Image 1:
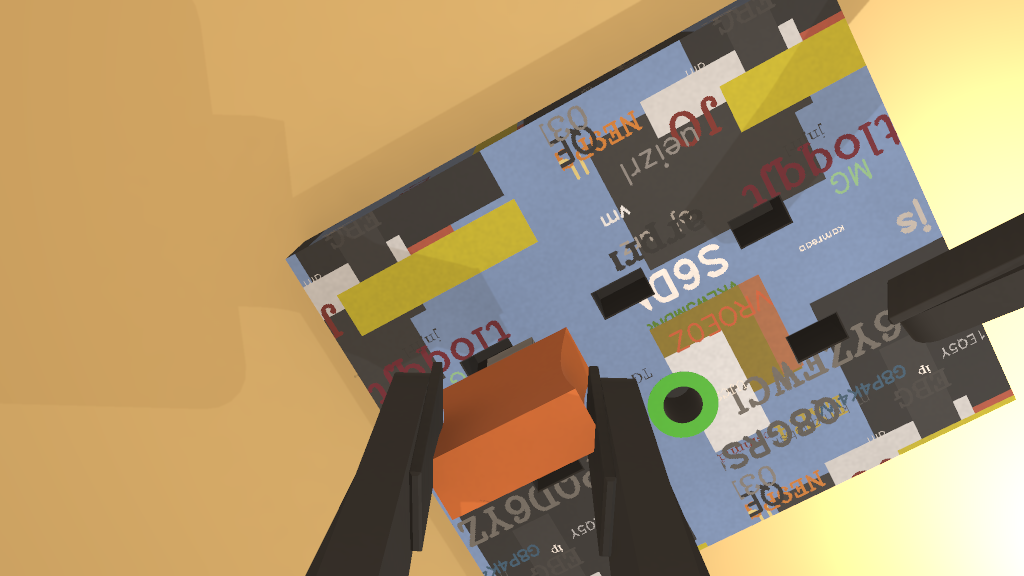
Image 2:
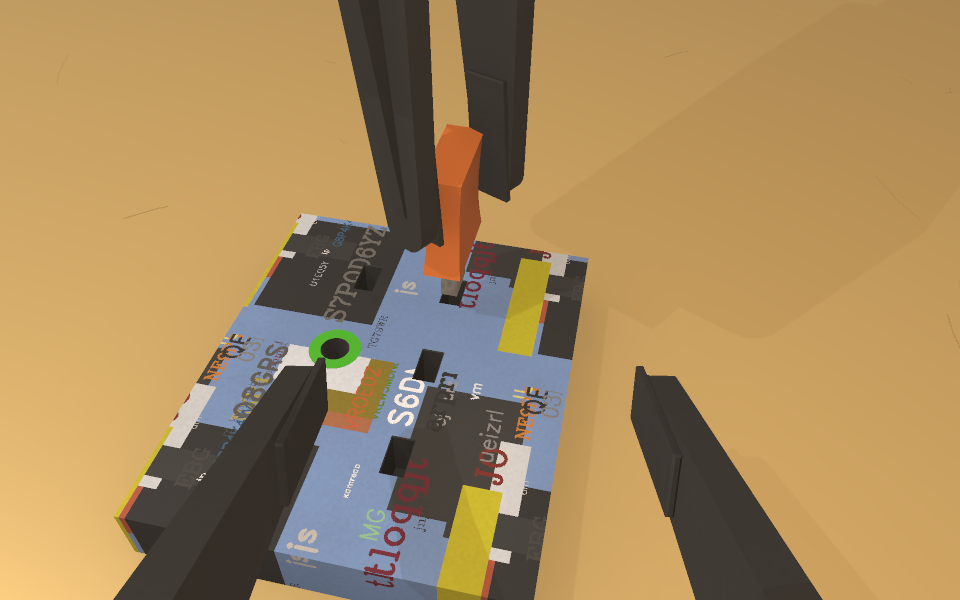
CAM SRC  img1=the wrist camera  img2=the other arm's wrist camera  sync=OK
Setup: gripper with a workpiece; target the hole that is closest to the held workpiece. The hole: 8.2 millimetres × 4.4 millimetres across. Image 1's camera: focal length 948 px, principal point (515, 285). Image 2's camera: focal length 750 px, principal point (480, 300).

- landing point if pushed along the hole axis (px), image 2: (453, 307)
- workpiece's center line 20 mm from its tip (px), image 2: (453, 212)
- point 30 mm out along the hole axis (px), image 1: (482, 442)
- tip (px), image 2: (453, 284)
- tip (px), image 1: (515, 357)
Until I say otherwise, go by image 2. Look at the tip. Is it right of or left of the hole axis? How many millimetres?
0.1 mm left
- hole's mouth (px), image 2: (453, 291)
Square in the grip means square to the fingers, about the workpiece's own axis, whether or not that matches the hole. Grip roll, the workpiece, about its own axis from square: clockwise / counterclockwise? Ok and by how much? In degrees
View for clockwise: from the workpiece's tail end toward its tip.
30° counterclockwise
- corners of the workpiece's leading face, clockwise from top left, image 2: (449, 272), (464, 274), (457, 297), (441, 294)
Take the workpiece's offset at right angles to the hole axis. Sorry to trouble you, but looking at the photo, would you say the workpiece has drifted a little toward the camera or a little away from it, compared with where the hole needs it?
toward
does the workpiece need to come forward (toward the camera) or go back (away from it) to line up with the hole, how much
back, 5.1 mm
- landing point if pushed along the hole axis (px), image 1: (515, 342)
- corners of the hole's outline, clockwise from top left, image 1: (461, 362), (507, 338), (520, 362), (475, 386)
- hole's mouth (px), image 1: (491, 362)
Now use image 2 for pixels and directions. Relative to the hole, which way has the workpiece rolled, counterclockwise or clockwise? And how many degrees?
1° clockwise
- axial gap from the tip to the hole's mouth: 7.1 mm
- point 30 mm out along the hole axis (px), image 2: (454, 186)
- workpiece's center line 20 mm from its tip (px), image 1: (514, 408)
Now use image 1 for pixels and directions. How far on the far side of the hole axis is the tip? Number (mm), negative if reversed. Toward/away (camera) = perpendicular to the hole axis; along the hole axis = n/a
-3.6
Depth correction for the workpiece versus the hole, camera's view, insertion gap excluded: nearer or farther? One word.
farther
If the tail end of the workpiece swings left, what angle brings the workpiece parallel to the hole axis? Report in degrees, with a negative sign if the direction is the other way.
0
